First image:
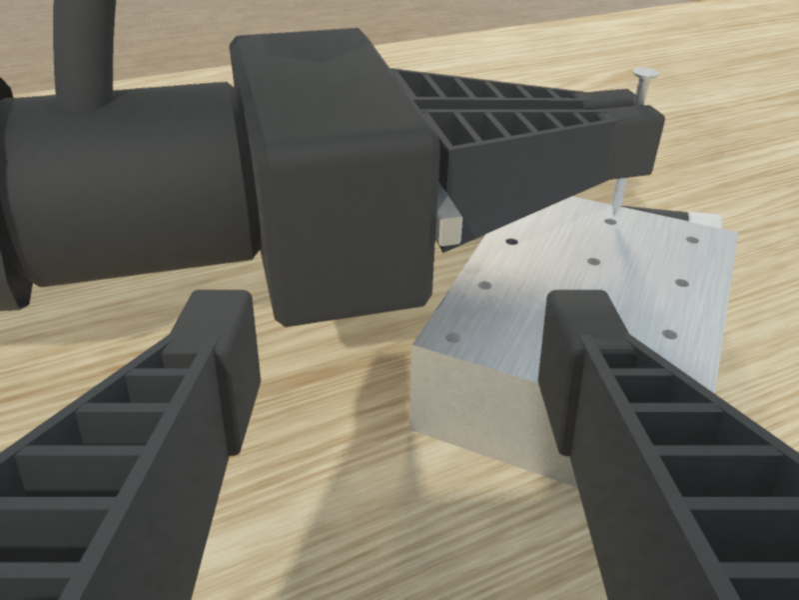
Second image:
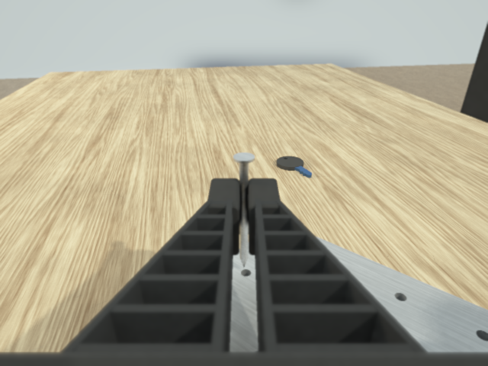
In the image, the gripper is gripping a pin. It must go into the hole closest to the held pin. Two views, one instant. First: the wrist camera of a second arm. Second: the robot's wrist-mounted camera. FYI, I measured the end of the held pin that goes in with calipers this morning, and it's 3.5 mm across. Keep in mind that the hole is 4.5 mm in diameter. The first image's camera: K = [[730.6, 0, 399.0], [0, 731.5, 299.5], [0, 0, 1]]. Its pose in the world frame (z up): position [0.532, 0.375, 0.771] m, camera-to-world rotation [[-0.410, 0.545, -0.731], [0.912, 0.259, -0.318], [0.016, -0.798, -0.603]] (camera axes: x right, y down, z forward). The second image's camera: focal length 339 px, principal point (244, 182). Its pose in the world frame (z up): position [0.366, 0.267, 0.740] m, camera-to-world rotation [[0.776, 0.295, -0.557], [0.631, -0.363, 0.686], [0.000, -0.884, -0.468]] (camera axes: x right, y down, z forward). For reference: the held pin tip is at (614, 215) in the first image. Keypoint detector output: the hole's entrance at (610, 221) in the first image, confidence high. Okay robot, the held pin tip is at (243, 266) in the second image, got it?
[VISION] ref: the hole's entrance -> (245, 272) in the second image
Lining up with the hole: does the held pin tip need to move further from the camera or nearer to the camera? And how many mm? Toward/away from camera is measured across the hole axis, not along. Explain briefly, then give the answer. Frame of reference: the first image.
The first image: tip at (614, 215), hole at (610, 221)
The second image: tip at (243, 266), hole at (245, 272)
Let g be the gap along the axis, d the offset away from the first image's camera, and s the offset to the right in the first image
s ≈ 0.7 mm
In the first image it looks 2.5 mm out along the axis: 0.87 g + 0.49 d = 2.5
In the second image it looks -0.9 mm across the axis (right is positive): -0.83 d + 0.55 s = -0.9
Solving: g = 2.0 mm, d = 1.5 mm
Answer: Nearer, 1.5 mm
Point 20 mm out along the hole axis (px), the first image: (621, 170)
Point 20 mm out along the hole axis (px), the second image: (246, 234)
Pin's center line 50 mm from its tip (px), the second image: (243, 160)
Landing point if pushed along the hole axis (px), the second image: (243, 270)
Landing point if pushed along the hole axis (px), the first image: (613, 220)
